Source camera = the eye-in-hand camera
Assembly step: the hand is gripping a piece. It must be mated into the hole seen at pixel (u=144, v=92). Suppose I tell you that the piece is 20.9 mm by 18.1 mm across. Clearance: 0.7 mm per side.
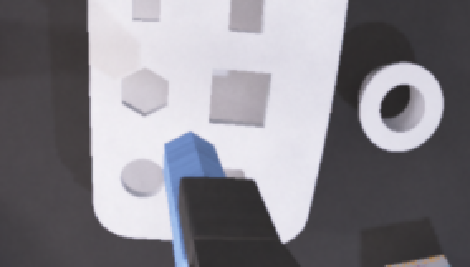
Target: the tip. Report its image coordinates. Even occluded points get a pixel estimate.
[188, 156]
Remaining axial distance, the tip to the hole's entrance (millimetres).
35.2 mm
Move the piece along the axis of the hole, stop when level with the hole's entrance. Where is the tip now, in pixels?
[186, 120]
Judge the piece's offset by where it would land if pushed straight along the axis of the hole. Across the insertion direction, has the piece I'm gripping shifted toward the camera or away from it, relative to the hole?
It has shifted away from the camera.
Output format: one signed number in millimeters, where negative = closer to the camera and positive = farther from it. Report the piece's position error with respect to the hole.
11.6
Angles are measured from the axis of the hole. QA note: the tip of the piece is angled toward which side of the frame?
Left
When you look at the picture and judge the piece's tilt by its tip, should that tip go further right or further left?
The tip should go further right.
